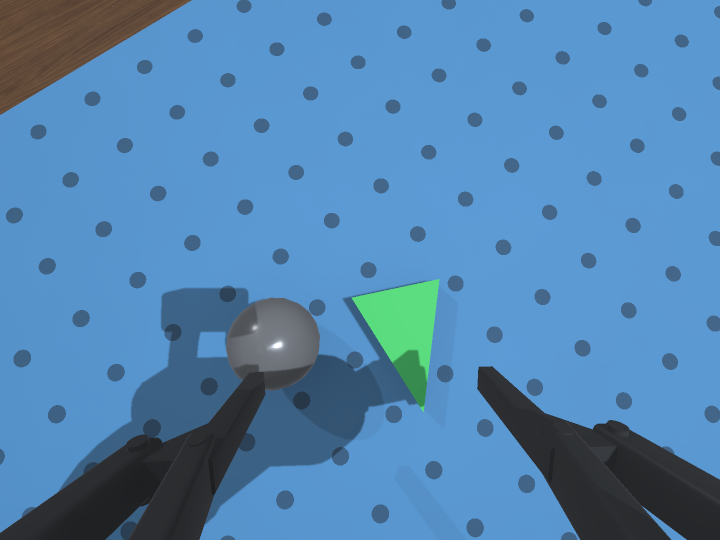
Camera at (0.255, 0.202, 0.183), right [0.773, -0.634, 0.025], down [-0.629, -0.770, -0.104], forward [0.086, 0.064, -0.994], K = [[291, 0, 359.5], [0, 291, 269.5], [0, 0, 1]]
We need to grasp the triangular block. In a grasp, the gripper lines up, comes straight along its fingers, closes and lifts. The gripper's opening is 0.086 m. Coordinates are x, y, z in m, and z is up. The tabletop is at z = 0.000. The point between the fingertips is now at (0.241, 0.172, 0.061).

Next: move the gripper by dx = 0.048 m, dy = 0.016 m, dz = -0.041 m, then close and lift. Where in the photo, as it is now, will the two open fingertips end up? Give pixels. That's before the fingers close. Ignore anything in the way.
(337, 282) and (490, 280)

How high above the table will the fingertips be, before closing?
0.020 m

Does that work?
No

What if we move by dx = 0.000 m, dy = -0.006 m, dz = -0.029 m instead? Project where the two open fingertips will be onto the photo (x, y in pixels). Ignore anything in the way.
(289, 377) and (461, 372)

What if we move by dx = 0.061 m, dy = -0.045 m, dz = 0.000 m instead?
(453, 372) and (658, 366)

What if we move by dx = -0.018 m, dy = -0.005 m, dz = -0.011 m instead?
(244, 413) and (443, 407)

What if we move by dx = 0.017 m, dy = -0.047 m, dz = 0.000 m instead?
(371, 449) and (585, 442)

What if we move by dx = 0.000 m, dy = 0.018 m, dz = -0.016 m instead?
(251, 342) and (437, 338)

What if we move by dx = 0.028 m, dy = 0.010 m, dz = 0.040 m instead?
(280, 327) and (589, 321)

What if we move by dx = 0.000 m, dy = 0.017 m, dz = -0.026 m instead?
(259, 340) and (432, 336)
